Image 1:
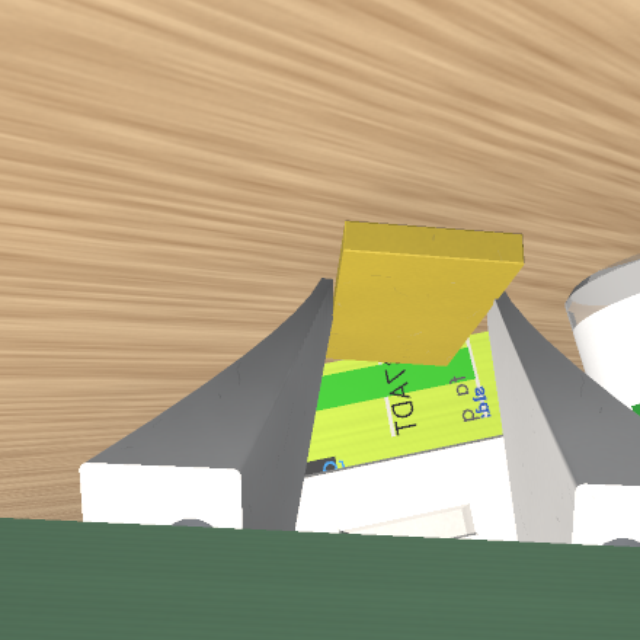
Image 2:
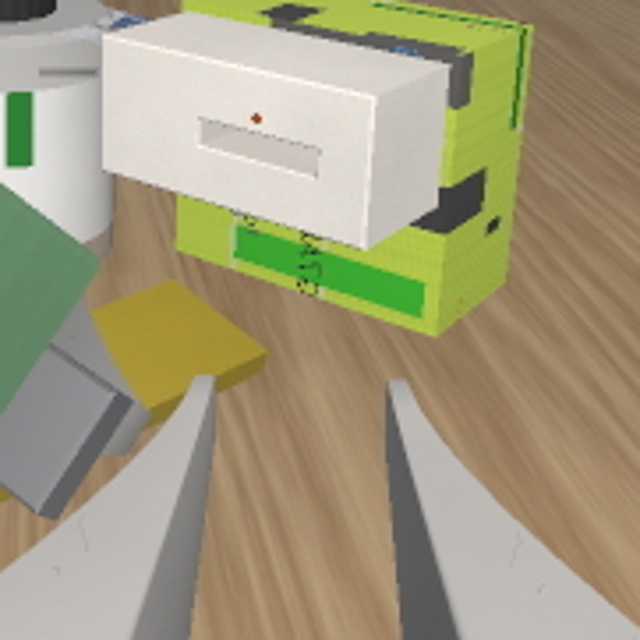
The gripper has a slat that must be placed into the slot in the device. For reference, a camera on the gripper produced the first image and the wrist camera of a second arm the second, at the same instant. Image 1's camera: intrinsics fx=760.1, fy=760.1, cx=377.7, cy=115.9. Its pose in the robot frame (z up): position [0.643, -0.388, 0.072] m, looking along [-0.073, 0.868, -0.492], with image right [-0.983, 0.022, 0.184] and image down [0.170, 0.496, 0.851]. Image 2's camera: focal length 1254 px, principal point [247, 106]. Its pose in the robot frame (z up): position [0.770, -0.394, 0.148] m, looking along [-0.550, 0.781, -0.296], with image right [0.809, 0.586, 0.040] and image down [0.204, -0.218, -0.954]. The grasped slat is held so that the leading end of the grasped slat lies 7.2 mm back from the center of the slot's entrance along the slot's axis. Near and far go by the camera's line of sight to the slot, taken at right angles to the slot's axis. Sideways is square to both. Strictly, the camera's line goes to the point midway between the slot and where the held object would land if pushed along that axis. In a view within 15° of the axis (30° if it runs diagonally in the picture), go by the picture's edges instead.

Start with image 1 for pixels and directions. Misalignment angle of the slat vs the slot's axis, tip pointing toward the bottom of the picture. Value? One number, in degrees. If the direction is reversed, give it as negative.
+1
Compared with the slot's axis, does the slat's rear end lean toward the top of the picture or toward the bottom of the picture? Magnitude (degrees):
1 deg up
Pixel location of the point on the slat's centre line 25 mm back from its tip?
[400, 320]
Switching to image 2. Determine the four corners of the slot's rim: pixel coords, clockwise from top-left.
[199, 119], [317, 150], [315, 177], [198, 145]
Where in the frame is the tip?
[217, 323]
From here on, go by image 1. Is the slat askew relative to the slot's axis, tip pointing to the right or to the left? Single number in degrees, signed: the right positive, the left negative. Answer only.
-7
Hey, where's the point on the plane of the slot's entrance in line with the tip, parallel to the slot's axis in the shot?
[387, 358]
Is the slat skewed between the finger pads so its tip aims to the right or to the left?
left
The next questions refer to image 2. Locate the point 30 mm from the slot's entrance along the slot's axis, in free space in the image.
[157, 190]
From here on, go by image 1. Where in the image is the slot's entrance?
[408, 531]
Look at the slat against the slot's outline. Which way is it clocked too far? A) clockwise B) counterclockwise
A
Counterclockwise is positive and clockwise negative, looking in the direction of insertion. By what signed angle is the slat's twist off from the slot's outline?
-13°
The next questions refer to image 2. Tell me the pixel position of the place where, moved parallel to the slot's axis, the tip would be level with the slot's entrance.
[238, 310]
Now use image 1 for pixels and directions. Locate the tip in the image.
[386, 351]
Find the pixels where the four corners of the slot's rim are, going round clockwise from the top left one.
[340, 530], [469, 503], [475, 532], [345, 560]
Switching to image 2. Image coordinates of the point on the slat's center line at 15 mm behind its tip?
[162, 347]
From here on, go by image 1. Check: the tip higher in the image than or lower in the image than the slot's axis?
higher
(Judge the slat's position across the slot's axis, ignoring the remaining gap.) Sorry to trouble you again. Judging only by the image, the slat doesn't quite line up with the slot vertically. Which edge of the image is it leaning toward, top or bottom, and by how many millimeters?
Top, 35.2 mm
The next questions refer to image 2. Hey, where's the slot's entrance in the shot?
[255, 147]
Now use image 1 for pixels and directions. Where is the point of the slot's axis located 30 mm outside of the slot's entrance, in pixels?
[408, 527]
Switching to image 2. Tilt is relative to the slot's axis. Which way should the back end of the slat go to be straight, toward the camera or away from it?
Toward the camera, by 6°.
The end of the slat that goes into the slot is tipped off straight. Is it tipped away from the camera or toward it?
toward
